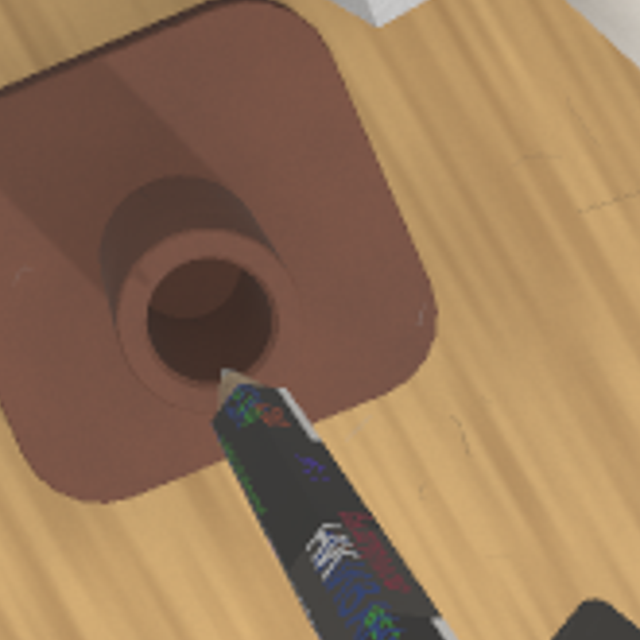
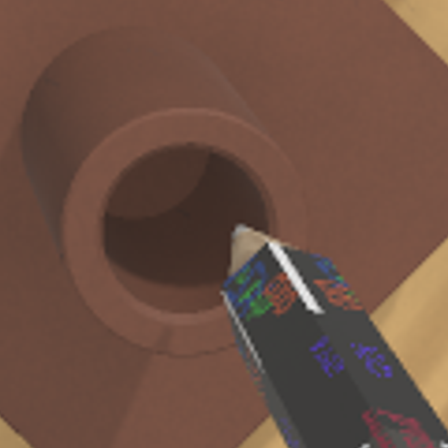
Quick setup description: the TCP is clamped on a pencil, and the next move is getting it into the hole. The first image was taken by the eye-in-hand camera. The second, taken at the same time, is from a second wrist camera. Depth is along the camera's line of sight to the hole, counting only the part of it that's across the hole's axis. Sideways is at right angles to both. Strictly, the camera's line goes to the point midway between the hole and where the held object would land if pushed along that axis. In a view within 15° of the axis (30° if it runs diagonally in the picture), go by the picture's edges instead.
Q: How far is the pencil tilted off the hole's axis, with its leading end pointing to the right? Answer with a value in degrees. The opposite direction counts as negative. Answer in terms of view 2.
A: 1
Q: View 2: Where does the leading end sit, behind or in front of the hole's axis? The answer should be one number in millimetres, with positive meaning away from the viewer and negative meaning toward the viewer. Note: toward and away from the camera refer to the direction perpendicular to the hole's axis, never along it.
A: 0
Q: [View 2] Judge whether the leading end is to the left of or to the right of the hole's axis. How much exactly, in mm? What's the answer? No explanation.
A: Right, 4 mm
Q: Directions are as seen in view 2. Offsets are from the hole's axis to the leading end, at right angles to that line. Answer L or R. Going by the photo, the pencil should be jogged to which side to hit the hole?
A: L
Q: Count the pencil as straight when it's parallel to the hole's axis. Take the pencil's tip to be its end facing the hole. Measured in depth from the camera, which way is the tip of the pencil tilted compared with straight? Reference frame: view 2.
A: Away from the camera
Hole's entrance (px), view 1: (209, 322)
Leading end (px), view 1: (225, 372)
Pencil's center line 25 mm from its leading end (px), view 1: (269, 447)
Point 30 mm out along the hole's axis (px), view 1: (247, 408)
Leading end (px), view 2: (240, 231)
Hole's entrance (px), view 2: (187, 233)
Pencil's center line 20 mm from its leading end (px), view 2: (286, 308)
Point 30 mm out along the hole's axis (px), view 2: (262, 364)
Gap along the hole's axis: 7 mm
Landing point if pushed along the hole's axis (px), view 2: (224, 206)
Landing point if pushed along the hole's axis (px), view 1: (218, 355)
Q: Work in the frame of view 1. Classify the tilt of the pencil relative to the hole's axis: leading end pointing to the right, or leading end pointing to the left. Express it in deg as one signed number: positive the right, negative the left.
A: -3
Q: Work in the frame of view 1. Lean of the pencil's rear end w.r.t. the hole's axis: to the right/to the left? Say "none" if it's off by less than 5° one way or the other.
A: none
